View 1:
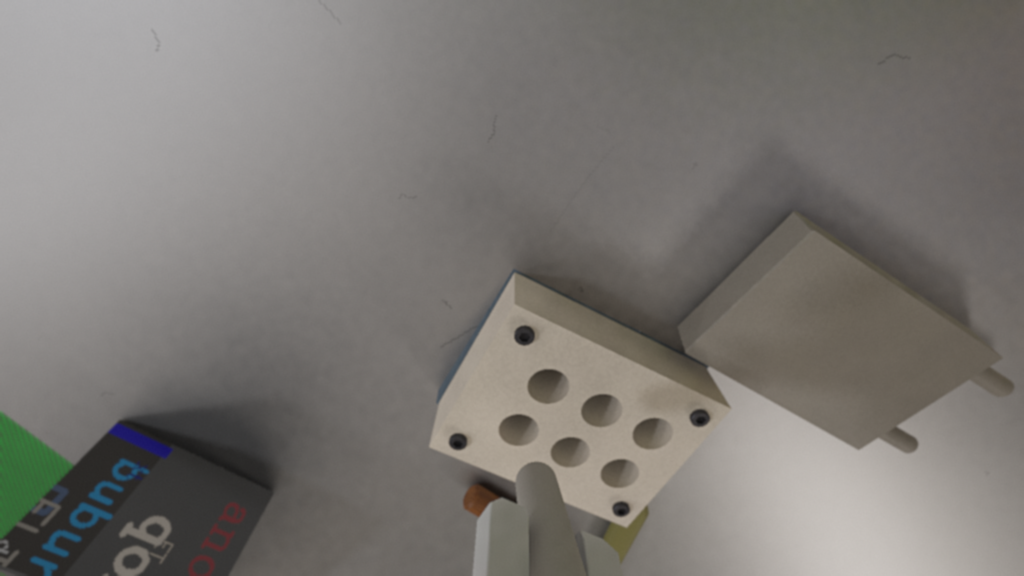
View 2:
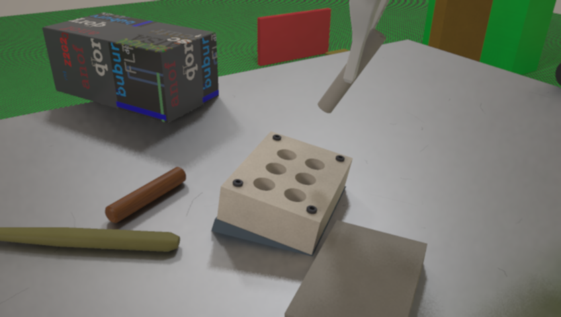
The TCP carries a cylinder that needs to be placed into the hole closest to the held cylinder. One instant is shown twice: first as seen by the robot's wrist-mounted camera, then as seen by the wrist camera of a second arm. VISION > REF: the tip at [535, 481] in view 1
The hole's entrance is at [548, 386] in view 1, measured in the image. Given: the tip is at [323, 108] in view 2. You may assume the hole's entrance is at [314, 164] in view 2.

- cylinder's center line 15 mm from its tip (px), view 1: [544, 523]
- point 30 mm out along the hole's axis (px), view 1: [557, 486]
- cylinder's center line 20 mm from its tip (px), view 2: [349, 73]
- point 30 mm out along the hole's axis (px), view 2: [328, 109]
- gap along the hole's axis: 28.2 mm
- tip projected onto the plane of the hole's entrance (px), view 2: [312, 159]
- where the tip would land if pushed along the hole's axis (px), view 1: [532, 389]
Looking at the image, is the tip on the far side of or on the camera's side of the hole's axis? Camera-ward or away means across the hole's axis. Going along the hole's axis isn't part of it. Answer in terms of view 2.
far side
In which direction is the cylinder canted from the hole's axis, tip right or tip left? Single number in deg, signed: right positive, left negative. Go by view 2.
-22
